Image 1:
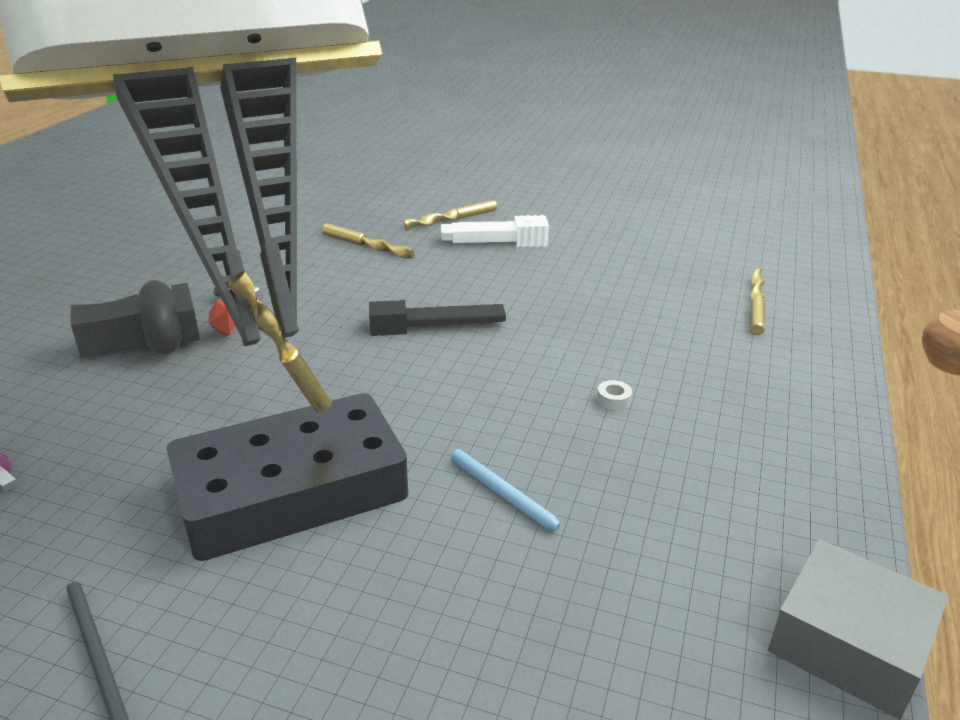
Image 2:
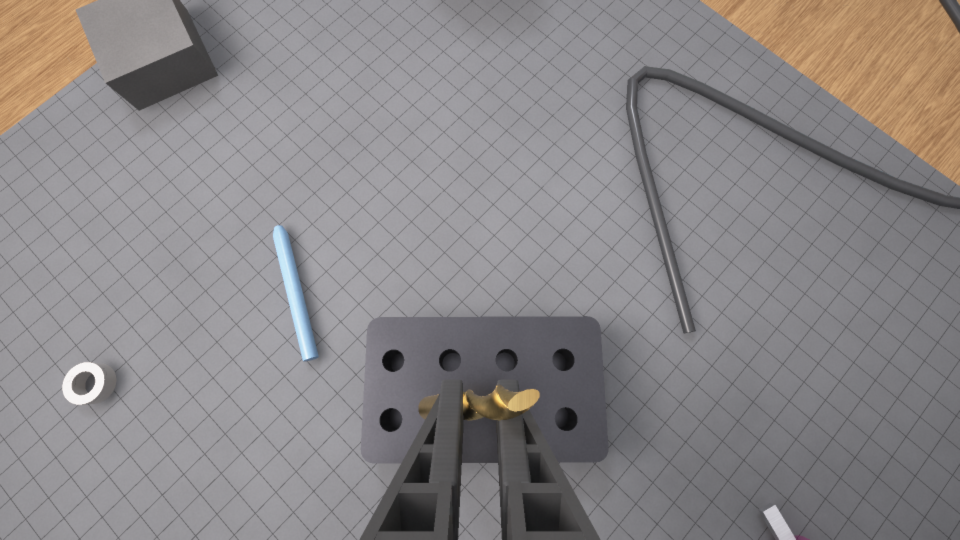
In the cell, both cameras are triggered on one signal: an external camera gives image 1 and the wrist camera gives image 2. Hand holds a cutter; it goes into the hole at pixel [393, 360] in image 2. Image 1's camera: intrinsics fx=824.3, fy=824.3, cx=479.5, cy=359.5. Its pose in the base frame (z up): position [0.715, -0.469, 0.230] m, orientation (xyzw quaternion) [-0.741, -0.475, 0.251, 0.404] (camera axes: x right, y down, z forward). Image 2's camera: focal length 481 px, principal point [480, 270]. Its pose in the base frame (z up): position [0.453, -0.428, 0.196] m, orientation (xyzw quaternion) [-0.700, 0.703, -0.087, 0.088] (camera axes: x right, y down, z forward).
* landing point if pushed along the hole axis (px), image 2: [432, 407]
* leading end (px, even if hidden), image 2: [429, 408]
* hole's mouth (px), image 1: [372, 442]
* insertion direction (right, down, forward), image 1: [-0.01, 0.84, 0.55]
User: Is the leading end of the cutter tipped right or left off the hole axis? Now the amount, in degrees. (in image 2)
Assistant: left, 21.4 degrees
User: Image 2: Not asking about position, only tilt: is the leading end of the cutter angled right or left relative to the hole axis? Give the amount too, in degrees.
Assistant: left, 21.4 degrees
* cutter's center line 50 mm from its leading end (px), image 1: [264, 319]
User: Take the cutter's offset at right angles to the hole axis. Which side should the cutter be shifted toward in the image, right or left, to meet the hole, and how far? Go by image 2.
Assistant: Left, 14.6 mm
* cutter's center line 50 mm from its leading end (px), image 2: [486, 403]
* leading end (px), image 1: [323, 406]
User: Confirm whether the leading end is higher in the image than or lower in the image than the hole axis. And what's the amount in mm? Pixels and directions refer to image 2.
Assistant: lower, 16.1 mm
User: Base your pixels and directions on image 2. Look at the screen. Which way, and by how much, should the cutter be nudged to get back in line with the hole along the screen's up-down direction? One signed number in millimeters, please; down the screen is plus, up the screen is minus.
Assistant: -16.1 mm
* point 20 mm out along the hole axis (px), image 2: [382, 356]
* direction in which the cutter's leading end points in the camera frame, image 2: [-0.36, 0.28, 0.89]
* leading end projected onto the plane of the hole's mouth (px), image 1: [326, 429]
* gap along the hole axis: 11.5 mm
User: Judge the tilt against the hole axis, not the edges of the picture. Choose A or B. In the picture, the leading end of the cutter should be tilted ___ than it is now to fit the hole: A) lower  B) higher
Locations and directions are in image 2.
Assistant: B
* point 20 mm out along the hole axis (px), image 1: [369, 402]
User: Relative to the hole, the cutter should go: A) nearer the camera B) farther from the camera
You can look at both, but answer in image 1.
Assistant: A
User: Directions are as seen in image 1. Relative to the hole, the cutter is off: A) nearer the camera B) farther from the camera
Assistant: B
